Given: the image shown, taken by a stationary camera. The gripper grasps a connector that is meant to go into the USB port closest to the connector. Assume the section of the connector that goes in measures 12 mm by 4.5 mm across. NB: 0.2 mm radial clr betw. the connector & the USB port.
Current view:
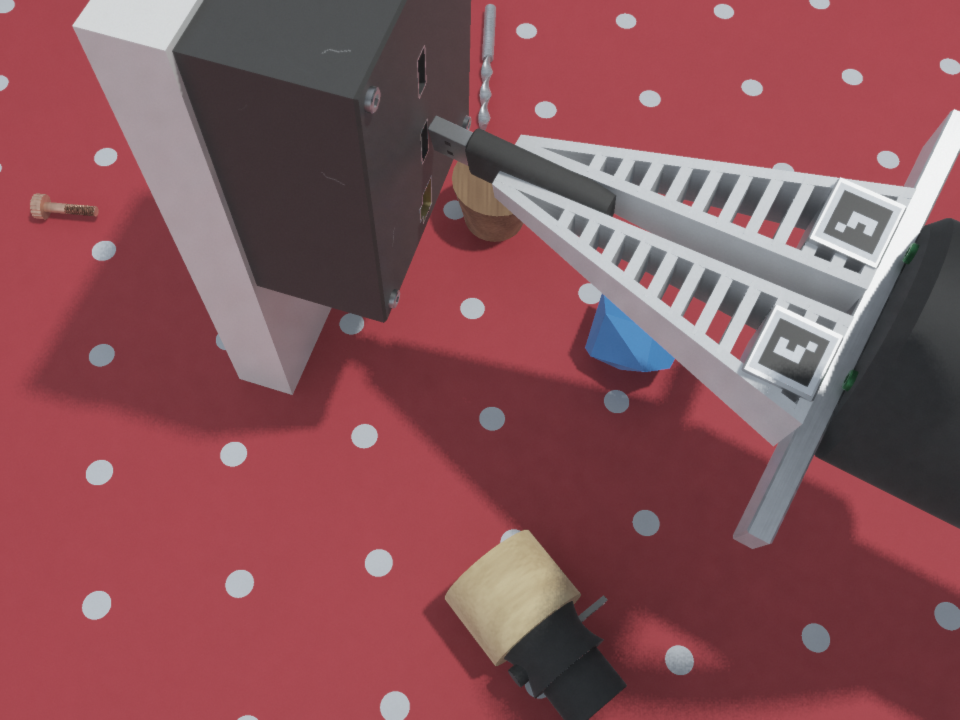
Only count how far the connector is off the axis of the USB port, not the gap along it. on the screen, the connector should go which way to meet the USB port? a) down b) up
a

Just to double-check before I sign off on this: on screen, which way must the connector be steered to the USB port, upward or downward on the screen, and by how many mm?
Downward, 3.0 mm

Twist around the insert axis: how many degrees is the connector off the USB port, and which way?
14°, counterclockwise

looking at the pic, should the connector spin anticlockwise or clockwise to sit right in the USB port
clockwise

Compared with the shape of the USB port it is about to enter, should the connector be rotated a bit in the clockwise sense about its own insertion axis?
Yes

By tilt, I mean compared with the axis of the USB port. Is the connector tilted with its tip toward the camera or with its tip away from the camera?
It's tilted 7° with its tip away from the camera.

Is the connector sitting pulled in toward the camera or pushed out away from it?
Pushed out away from the camera, 2.6 mm.

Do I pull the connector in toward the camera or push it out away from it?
Pull it in toward the camera, 2.6 mm.

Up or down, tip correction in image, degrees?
Down 9°

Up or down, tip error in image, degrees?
Up 9°
